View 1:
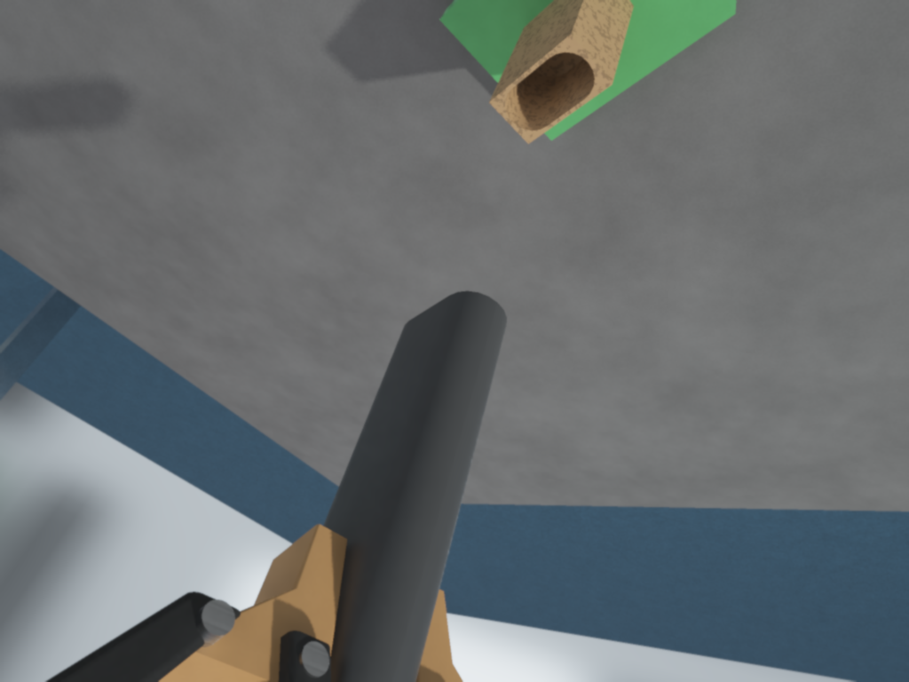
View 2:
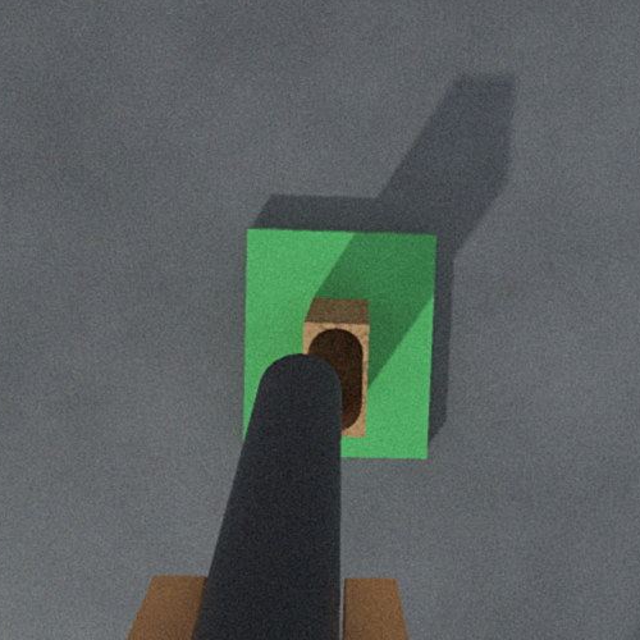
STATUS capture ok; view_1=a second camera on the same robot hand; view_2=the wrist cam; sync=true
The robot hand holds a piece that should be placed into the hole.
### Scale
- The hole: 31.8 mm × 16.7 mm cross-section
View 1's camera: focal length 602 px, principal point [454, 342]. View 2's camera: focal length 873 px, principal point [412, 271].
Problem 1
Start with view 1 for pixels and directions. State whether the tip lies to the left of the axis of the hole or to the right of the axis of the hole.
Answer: Left
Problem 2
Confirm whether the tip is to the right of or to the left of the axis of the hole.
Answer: Left
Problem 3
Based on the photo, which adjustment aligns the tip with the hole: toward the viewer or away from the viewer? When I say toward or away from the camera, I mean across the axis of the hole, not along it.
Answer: Toward
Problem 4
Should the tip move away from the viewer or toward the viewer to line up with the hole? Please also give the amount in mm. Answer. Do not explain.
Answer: Toward, 12.6 mm
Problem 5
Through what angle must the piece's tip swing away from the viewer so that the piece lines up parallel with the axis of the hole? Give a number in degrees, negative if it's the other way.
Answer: -6
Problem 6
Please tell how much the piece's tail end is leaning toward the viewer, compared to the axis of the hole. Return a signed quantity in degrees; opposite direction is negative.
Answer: 6
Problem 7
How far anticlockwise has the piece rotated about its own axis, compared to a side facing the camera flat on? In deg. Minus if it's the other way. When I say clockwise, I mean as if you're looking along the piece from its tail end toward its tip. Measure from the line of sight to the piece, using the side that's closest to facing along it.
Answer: -31
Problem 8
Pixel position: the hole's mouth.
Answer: [547, 93]
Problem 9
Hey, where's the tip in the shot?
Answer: [452, 327]
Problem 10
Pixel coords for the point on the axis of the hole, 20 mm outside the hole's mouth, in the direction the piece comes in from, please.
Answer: [533, 131]
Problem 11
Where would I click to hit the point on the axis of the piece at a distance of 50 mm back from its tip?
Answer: [391, 511]
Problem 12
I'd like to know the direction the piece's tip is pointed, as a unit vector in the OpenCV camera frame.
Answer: [0.24, -0.73, 0.64]
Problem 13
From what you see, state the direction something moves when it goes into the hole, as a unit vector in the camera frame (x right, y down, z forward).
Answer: [0.29, -0.78, 0.55]
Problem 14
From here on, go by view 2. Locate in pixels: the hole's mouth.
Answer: [334, 380]
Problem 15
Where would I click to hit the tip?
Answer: [299, 428]
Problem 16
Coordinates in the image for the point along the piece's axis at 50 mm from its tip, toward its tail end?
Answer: [281, 571]
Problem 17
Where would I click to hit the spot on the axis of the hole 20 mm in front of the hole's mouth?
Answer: [332, 398]
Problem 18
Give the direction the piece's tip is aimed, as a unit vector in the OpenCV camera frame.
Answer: [-0.08, -0.23, 0.97]
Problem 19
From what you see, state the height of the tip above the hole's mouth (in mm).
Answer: 86.8 mm
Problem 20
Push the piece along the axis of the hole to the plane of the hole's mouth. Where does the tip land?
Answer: [319, 341]
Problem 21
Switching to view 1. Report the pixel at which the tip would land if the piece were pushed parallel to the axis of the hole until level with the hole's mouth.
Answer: [530, 125]
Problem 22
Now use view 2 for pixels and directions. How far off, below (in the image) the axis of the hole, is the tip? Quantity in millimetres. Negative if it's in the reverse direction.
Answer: -11.9
